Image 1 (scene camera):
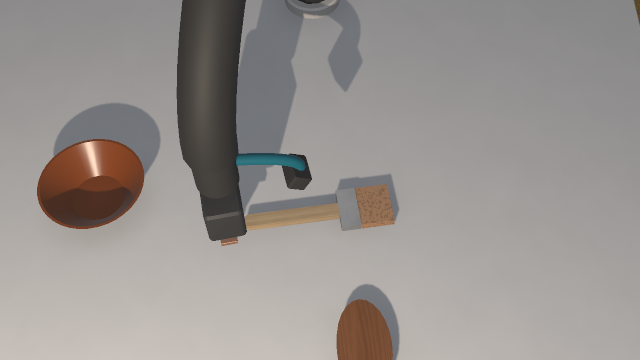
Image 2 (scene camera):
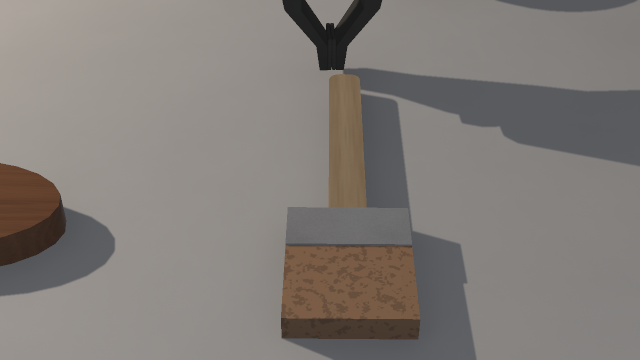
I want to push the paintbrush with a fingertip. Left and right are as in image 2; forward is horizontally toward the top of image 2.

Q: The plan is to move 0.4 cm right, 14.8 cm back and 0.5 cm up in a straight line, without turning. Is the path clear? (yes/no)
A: no
